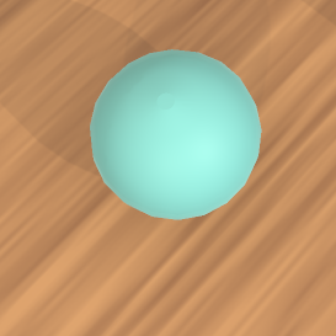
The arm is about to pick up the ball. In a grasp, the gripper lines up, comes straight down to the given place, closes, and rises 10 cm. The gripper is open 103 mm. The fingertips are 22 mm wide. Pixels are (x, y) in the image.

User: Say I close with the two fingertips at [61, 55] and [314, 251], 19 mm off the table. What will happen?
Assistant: It's held firmly, and lifts cleanly.
